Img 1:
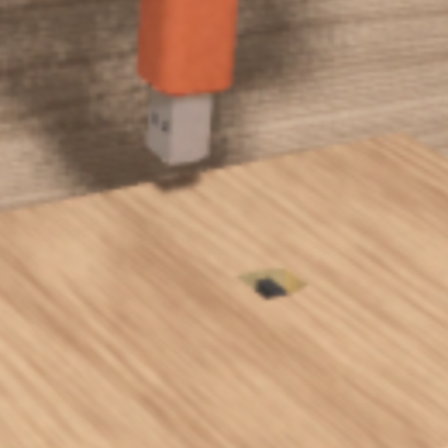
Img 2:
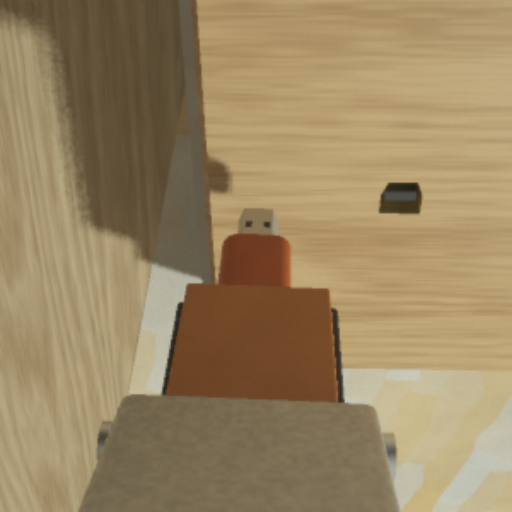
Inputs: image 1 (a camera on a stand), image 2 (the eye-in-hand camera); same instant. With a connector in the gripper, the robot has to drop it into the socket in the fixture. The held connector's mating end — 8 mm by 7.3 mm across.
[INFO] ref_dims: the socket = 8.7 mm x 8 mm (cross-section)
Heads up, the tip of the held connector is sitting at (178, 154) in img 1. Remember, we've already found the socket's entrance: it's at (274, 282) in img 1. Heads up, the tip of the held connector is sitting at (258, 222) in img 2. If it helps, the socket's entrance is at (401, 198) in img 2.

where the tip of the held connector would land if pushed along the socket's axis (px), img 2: (260, 196)
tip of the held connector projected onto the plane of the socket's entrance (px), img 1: (177, 207)
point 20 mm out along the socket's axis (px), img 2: (412, 260)

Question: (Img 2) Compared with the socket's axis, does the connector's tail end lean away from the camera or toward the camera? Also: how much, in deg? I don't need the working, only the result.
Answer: 3 degrees toward

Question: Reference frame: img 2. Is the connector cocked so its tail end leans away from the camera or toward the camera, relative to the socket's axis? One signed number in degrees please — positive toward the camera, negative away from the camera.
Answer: 3
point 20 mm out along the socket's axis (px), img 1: (279, 154)
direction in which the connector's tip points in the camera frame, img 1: [-0.08, 0.96, 0.26]
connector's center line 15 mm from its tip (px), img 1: (184, 62)
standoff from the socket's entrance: 9.1 mm
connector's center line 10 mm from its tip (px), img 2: (256, 253)

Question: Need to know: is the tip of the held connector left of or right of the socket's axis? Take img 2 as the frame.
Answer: left

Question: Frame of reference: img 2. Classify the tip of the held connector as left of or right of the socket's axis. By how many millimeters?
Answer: 29.3 mm left

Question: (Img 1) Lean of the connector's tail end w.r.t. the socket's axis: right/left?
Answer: right

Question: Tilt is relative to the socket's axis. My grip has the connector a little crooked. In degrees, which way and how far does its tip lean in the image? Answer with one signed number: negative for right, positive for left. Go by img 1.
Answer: 2°

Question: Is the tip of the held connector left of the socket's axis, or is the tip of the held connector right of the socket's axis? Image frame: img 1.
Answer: left
